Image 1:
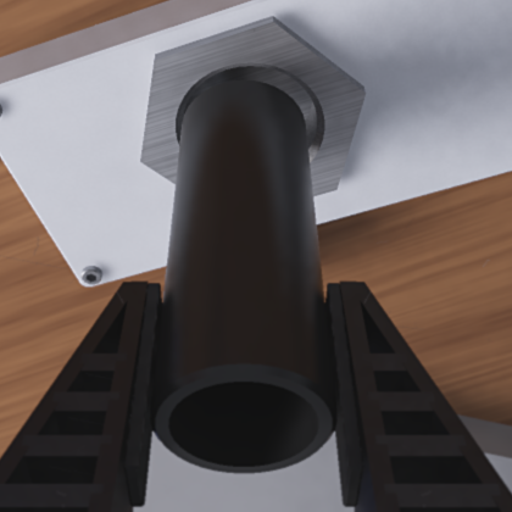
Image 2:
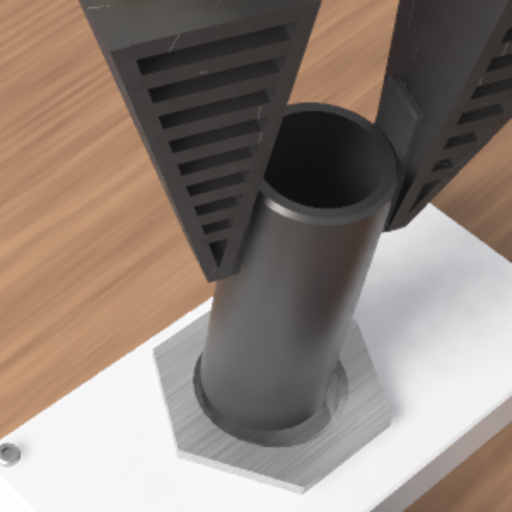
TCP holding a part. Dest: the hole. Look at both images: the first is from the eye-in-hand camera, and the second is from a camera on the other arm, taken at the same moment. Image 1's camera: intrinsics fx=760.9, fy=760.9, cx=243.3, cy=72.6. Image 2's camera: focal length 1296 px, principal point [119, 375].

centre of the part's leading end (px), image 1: [243, 131]
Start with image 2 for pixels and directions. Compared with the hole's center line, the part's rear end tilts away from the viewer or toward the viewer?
toward
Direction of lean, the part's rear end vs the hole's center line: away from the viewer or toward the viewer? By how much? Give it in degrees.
toward, 4°
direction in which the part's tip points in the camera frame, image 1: [0.00, -0.56, 0.83]
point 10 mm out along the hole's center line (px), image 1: [250, 150]
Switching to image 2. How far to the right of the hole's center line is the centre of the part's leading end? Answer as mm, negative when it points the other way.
-1.9
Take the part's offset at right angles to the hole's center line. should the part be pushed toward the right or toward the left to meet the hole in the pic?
toward the right
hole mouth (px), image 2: [270, 382]
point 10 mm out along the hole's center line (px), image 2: [275, 358]
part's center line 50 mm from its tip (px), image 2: [295, 253]
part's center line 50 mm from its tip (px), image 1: [243, 283]
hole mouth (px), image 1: [250, 128]
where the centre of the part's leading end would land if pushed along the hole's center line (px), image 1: [243, 125]
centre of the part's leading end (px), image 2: [264, 375]
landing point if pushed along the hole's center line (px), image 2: [263, 381]
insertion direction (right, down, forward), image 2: [-0.01, 0.60, 0.80]
